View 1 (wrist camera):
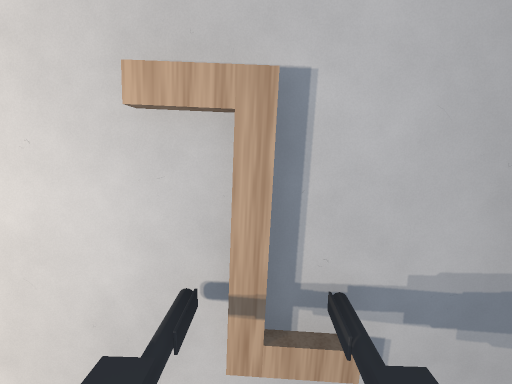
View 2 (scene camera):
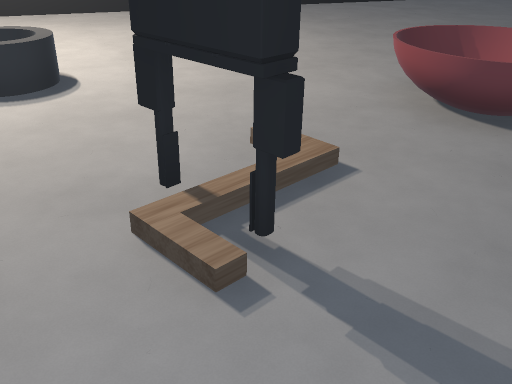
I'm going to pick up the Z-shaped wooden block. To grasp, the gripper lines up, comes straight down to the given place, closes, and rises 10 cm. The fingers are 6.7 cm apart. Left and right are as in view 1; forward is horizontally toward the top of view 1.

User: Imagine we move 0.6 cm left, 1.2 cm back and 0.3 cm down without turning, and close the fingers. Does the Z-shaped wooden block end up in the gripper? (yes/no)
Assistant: yes

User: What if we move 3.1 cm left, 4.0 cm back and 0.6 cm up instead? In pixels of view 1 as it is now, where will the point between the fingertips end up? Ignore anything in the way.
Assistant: [203, 375]

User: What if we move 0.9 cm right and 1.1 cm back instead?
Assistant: [278, 319]
